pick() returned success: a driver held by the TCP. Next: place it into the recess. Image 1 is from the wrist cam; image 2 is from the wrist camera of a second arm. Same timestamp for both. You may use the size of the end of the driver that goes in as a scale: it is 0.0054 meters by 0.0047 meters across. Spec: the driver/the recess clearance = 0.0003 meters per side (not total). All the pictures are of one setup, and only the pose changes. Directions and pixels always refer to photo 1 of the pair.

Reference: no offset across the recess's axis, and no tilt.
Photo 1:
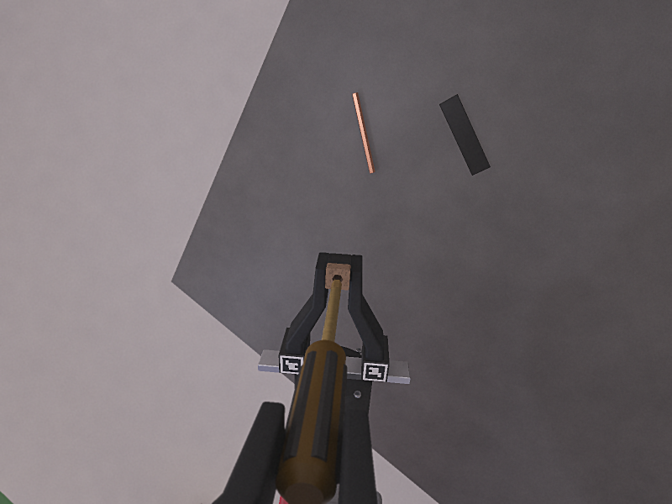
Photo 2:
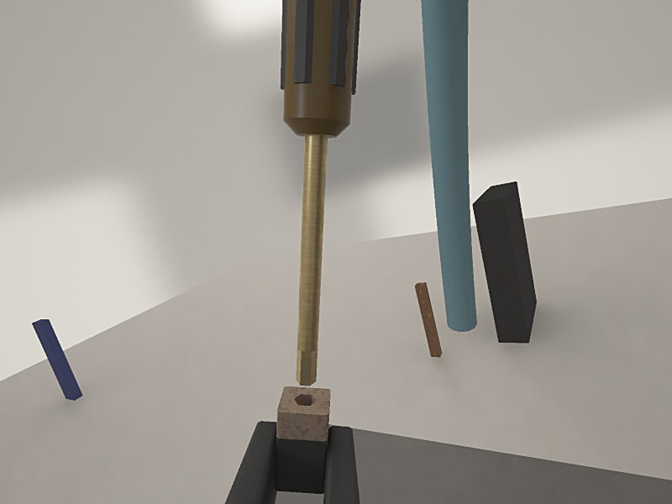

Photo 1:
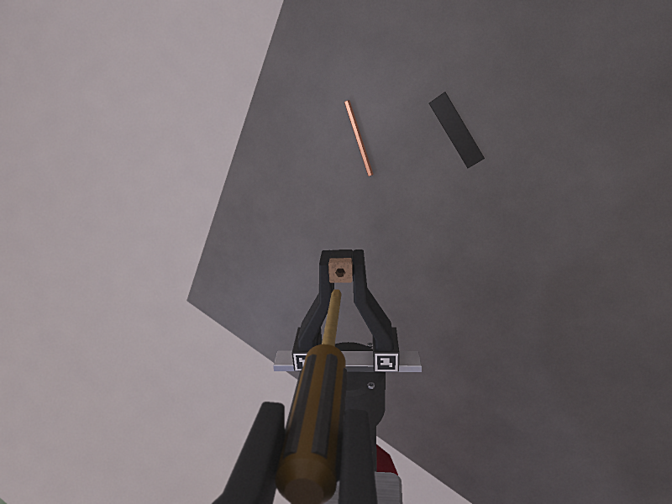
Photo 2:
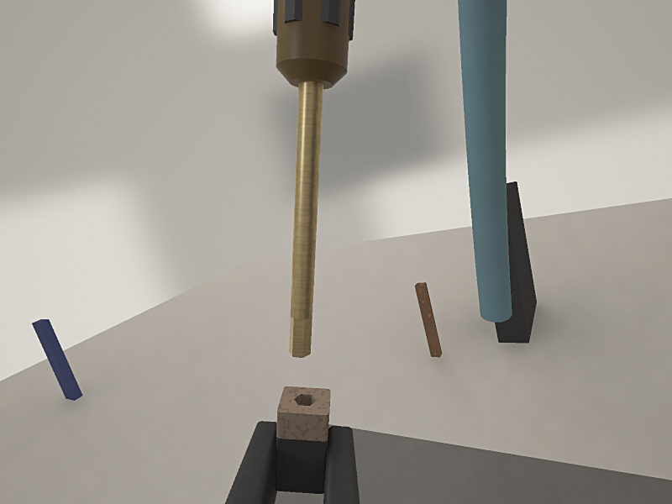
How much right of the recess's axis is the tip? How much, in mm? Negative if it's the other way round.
-0.4
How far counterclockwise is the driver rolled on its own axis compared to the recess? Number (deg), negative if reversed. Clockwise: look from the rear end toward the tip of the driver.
-5.4
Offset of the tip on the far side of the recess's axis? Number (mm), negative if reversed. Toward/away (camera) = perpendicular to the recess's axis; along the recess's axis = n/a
5.8
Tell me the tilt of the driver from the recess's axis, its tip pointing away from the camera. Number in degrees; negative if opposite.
1.6

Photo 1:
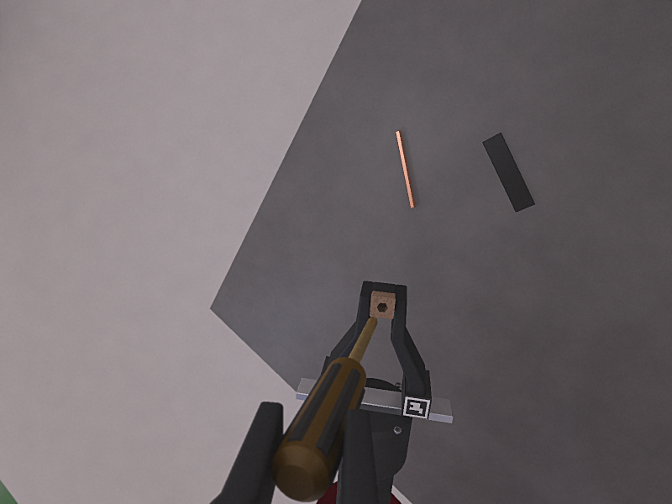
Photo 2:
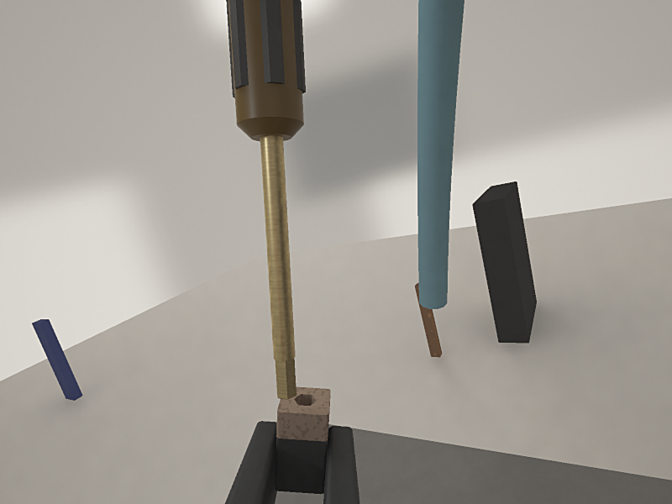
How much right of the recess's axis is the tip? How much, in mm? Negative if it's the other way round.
-4.0
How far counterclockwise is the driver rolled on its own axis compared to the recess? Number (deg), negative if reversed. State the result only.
-16.6
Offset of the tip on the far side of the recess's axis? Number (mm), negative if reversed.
6.5
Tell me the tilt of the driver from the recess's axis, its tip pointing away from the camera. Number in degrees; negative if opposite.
5.4

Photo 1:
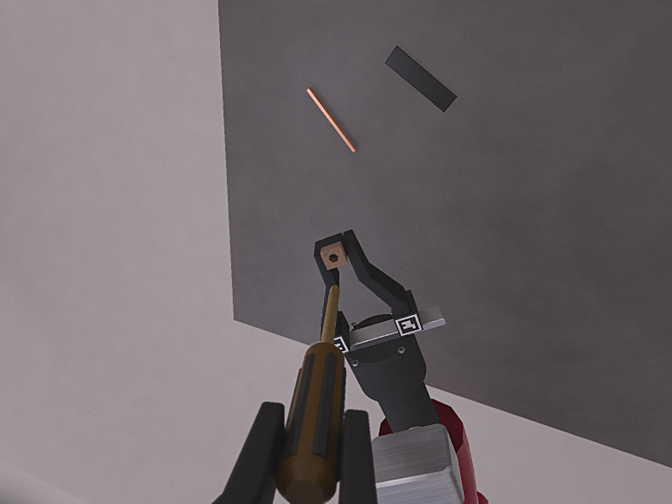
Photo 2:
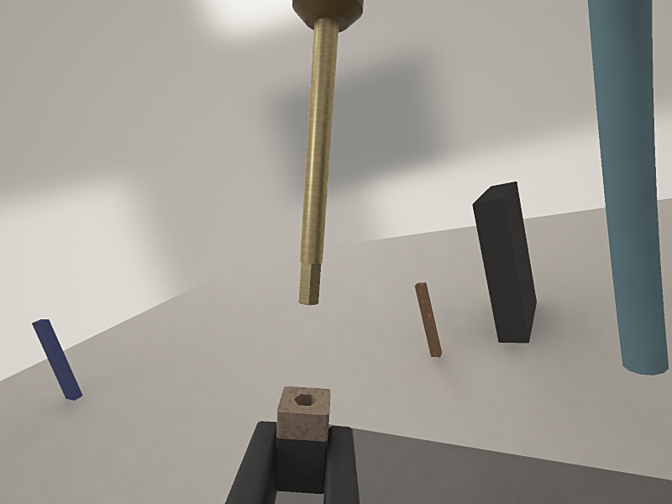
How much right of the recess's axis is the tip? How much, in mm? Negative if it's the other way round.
2.9
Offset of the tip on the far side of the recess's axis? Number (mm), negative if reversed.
5.0
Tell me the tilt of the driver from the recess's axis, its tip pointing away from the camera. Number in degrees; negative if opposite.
4.2
